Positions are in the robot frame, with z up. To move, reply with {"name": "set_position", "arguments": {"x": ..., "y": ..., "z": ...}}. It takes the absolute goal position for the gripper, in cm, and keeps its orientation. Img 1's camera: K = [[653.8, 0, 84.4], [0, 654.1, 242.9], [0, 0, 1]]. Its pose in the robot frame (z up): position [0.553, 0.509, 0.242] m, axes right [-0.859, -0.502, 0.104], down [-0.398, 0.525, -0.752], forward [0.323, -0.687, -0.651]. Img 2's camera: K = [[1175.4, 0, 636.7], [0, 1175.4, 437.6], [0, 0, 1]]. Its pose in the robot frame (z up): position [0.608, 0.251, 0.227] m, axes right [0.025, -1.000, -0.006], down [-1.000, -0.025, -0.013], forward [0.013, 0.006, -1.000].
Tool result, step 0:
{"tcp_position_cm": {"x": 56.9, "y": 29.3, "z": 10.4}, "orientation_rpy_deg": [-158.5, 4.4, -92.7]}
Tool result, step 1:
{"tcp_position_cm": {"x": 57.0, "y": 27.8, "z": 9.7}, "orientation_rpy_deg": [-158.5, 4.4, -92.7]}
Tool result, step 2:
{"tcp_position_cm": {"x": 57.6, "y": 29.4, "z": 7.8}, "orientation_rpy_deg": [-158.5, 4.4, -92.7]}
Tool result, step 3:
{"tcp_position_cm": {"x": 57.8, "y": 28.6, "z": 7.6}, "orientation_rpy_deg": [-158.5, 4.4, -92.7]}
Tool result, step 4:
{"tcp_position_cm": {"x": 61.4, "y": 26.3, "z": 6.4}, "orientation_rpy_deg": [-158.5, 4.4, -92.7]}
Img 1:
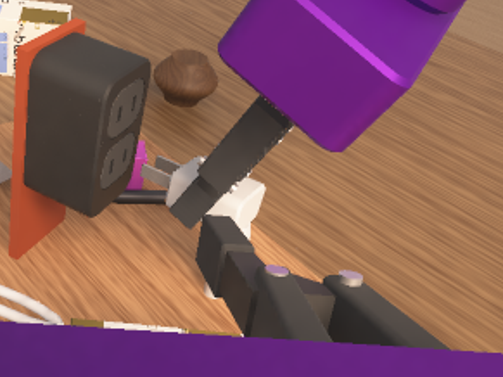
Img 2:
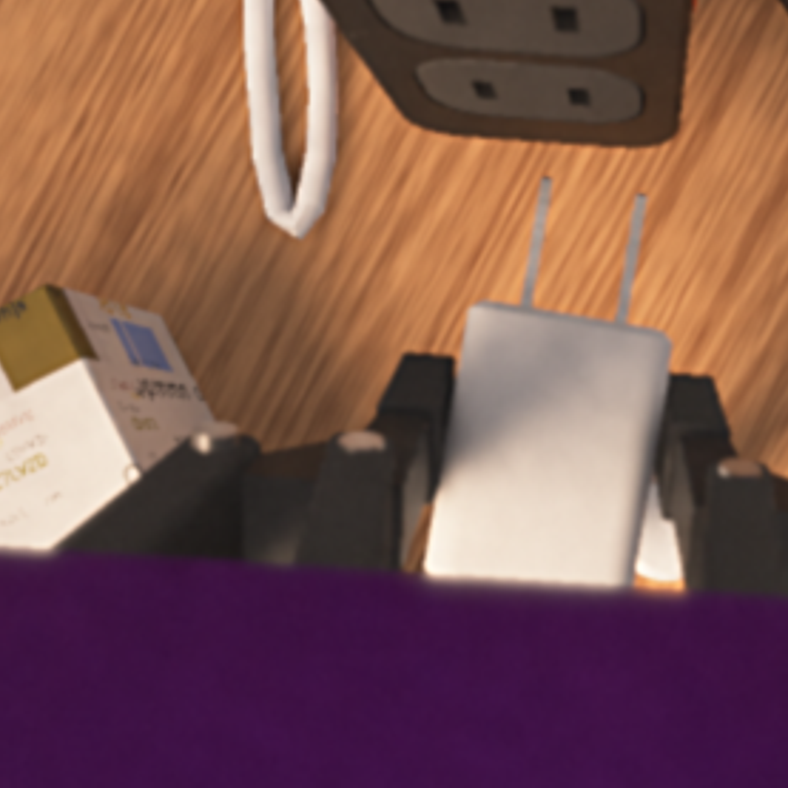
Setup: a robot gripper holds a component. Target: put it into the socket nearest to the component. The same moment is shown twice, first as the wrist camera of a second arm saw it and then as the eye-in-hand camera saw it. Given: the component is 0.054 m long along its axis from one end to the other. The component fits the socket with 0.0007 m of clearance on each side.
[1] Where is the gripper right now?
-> {"x": 61.4, "y": 26.3, "z": 6.4}
